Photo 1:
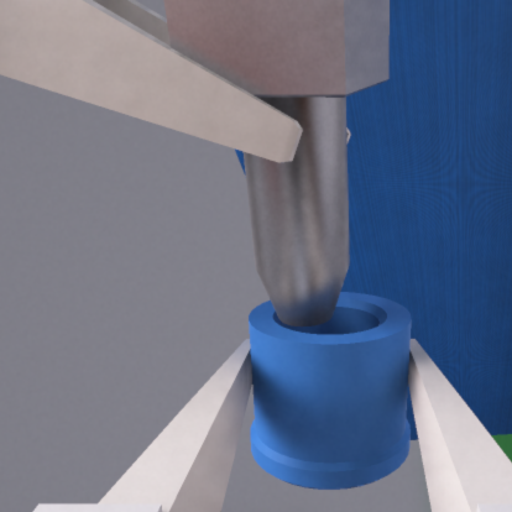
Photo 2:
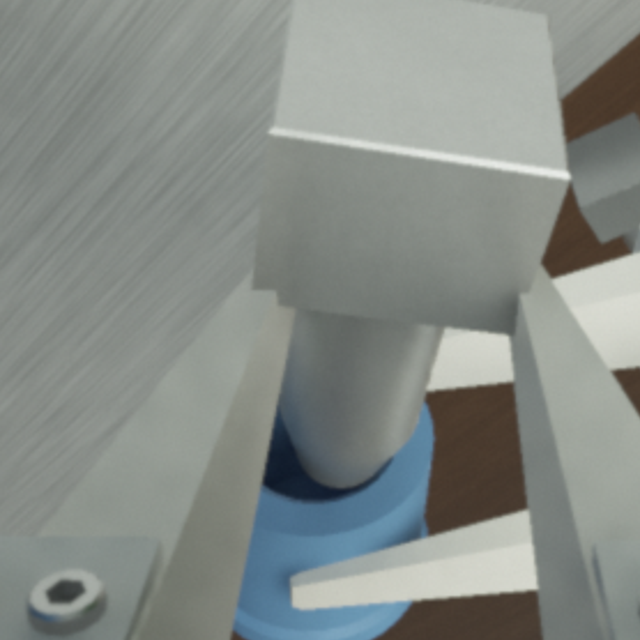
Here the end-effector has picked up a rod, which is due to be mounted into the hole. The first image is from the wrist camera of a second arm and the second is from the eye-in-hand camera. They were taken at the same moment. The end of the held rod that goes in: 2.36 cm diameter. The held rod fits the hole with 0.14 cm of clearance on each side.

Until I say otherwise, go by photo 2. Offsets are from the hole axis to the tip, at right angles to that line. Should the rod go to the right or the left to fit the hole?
It should go to the left.
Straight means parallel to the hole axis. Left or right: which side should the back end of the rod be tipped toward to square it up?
Left
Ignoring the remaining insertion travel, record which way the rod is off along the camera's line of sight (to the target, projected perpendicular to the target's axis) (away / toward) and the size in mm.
Toward, 5 mm
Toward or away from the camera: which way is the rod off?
Toward the camera
